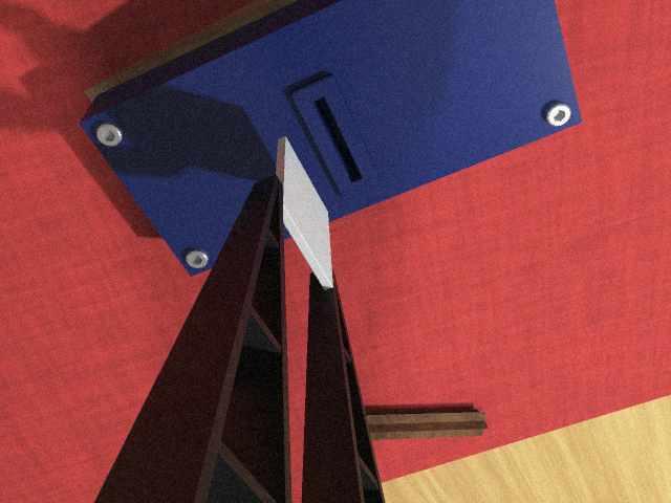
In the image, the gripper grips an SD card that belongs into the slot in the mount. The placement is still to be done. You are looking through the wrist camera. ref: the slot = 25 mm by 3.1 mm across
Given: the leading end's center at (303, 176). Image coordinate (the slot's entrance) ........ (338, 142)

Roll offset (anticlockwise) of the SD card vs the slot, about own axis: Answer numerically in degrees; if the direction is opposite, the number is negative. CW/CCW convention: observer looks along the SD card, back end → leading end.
1

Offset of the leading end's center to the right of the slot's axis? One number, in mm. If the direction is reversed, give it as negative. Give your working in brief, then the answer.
Leading end at (303, 176), slot at (338, 142)
Gap along the axis ≈ 7.6 mm
Pushed straight in, it lands at (303, 162)
Its miss has a component of 35.7 px to the left
Scale that way ≈ 3.87 px/mm
Offset = 35.7 / 3.87 = 9.2 mm
=> -9.2

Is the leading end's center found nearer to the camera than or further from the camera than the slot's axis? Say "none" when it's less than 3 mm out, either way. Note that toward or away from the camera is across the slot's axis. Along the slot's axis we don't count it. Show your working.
Leading end at (303, 176), slot at (338, 142)
Gap along the axis ≈ 7.6 mm
Pushed straight in, it lands at (303, 162)
Its miss has a component of 18.7 px further from the camera
Scale that way ≈ 3.49 px/mm
Offset = 18.7 / 3.49 = 5.4 mm
=> further

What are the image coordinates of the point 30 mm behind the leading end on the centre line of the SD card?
(304, 244)

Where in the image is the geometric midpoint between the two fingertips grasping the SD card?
(296, 231)

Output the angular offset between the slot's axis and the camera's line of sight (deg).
26°

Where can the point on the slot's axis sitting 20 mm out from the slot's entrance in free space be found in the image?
(342, 180)

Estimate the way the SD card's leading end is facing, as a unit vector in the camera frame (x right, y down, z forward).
[-0.05, -0.58, 0.82]

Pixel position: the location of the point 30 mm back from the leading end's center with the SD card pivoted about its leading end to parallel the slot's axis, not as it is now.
(304, 244)
